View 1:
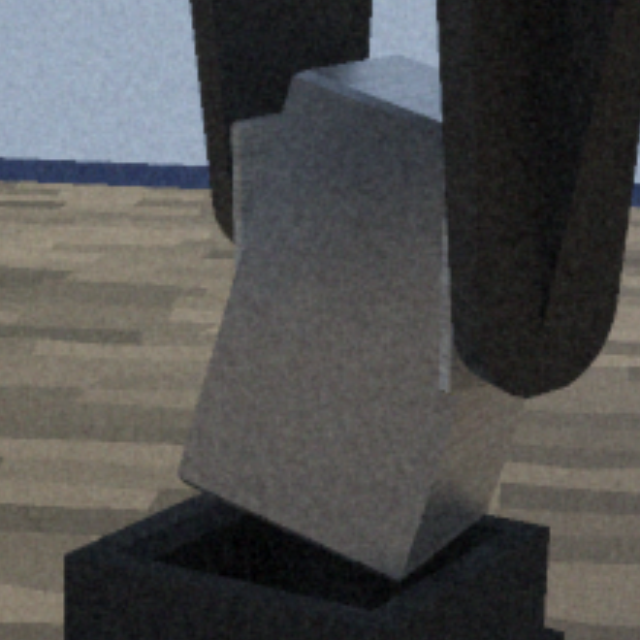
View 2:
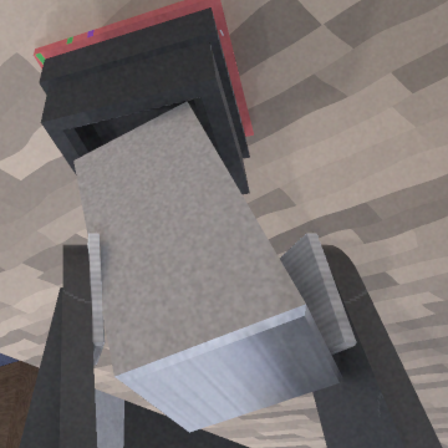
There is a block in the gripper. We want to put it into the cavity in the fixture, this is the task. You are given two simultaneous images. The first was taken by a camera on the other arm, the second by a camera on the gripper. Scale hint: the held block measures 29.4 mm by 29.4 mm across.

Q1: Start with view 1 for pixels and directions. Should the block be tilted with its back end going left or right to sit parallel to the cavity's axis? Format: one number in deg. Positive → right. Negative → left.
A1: -15
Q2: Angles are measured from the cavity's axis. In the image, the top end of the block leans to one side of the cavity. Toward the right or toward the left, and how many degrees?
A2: Toward the right, 15°
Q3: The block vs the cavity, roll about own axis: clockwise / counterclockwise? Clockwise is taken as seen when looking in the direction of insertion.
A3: Counterclockwise
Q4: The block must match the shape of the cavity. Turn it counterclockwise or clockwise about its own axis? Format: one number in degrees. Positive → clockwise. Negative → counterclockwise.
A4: 6
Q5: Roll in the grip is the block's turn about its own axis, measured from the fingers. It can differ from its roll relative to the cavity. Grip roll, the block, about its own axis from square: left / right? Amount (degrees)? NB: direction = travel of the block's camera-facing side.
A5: Right, 31 deg
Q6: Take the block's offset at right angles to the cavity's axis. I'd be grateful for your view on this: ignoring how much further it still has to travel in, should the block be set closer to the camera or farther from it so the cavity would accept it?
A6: closer
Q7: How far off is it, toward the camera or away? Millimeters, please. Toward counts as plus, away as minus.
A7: -1.0 mm
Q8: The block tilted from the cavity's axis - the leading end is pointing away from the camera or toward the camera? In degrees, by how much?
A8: Away, 6 deg
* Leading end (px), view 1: [334, 501]
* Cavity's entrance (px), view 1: [314, 540]
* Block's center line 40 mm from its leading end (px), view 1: [433, 192]
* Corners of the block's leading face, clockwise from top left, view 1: [184, 483], [283, 430], [476, 517], [393, 582]
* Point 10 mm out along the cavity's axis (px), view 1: [317, 460]
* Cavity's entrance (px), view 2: [149, 159]
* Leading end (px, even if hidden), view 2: [153, 167]
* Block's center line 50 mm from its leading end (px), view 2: [235, 376]
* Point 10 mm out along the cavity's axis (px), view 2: [150, 190]
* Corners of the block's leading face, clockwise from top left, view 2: [78, 158], [183, 103], [222, 175], [128, 219]
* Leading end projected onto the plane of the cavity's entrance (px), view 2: [152, 153]
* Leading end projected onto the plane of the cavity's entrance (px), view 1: [333, 538]
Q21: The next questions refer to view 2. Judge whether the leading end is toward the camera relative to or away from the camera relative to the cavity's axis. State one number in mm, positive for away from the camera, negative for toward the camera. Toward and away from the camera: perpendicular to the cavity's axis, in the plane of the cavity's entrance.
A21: -2.4
